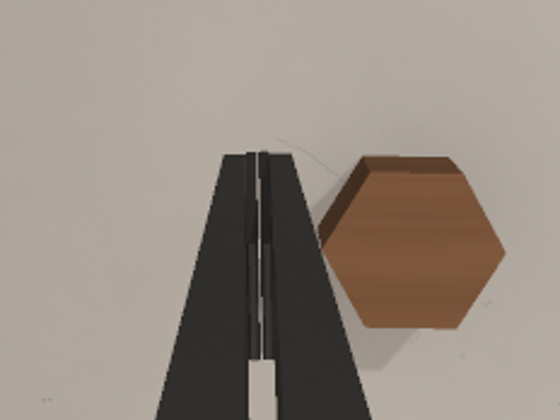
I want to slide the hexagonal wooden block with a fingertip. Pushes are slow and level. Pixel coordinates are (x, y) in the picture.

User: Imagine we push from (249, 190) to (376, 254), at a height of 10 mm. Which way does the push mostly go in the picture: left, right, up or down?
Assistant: right

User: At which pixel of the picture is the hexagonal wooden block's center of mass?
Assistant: (408, 240)

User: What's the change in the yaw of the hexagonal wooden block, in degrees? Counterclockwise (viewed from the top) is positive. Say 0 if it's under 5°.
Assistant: 28
